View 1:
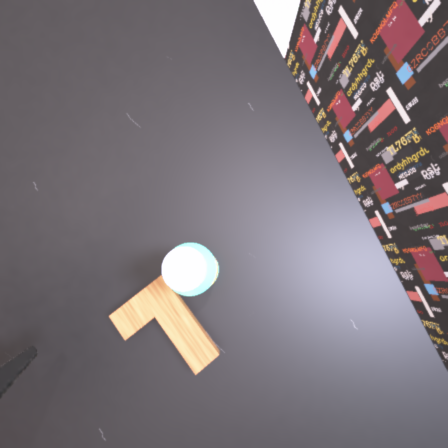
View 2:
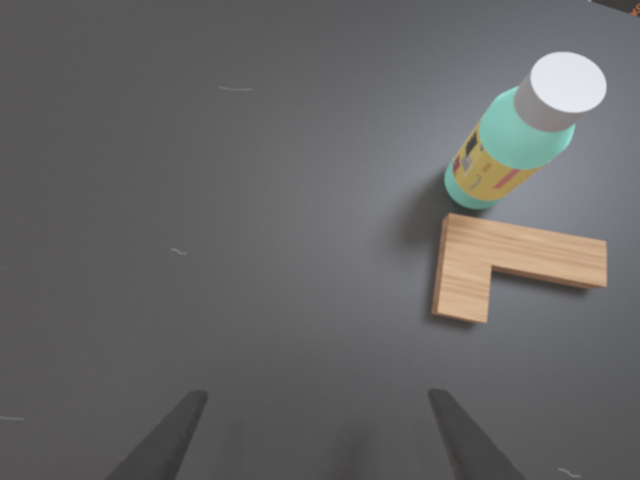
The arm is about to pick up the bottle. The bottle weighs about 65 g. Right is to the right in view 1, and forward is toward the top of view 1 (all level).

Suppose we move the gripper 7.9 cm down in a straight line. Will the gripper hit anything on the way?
Yes
